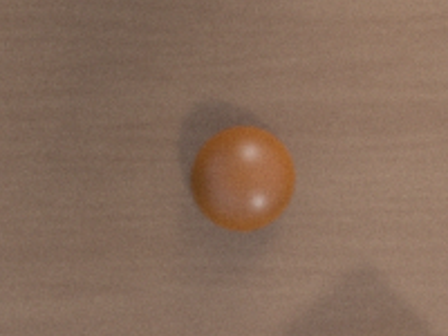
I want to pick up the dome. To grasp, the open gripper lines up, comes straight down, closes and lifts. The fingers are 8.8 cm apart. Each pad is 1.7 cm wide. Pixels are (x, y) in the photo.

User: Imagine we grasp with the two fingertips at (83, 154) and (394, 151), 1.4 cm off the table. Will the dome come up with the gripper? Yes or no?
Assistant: No
